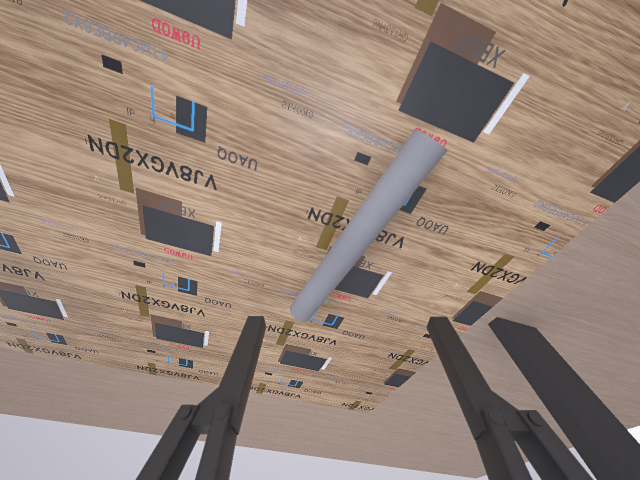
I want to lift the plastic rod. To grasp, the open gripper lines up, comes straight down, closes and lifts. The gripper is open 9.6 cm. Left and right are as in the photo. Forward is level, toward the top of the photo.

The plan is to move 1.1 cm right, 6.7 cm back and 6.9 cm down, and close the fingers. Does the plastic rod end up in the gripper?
No.

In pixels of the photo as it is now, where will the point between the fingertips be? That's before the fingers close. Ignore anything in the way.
[347, 305]

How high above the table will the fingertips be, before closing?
0.6 cm
